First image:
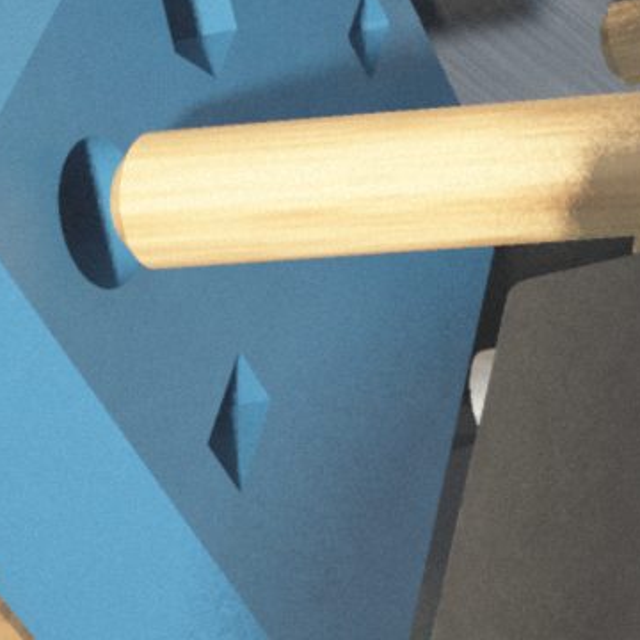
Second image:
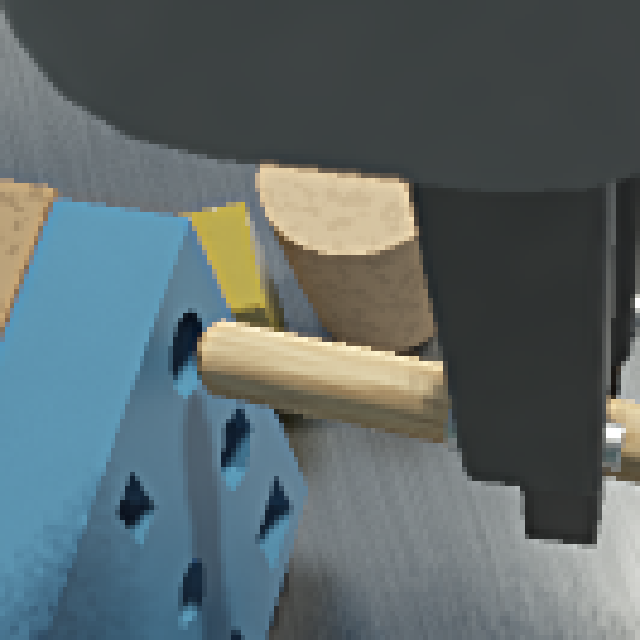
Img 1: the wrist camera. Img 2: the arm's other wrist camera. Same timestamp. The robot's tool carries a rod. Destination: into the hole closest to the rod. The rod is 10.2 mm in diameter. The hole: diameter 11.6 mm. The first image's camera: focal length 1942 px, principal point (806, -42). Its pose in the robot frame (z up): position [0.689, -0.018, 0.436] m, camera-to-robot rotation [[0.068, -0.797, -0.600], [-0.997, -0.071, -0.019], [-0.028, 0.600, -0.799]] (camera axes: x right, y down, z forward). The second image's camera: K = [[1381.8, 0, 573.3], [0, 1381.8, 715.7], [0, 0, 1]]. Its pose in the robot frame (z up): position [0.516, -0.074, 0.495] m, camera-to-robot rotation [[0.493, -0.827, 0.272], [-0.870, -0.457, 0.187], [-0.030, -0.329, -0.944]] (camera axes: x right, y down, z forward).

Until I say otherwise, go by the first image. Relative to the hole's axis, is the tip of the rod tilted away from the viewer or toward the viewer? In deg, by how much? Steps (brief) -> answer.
Tip at (134, 201)
30 mm back along its center line: (519, 172)
If it were straight, that would be at (512, 133)
The difference has a component of 1.9 px away from the viewer
At about 4.66 px/mm, that's 1.9 / 4.66 = 0.4 mm
Its back end leans asin(0.4 / 30) = 1° that way, so its tip points toward the viewer
Answer: toward, 1°
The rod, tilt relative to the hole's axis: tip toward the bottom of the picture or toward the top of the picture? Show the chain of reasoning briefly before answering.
Tip at (134, 201)
30 mm back along its center line: (519, 172)
If it were straight, that would be at (512, 133)
The difference has a component of 39.9 px toward the bottom of the picture
At about 13.93 px/mm, that's 39.9 / 13.93 = 2.9 mm
Its back end leans asin(2.9 / 30) = 6° that way, so its tip points toward the top of the picture
Answer: up
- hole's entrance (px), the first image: (102, 212)
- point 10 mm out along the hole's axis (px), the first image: (225, 190)
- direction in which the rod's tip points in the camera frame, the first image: [-0.98, 0.09, 0.16]
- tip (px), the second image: (207, 356)
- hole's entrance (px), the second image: (188, 353)
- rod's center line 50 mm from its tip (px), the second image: (555, 427)
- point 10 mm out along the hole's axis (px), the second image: (258, 364)
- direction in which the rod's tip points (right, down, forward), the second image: [-0.96, -0.23, 0.16]
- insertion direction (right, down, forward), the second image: [-0.98, -0.17, 0.09]
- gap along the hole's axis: 2.6 mm
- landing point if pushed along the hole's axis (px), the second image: (189, 353)
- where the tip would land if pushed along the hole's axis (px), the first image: (103, 207)
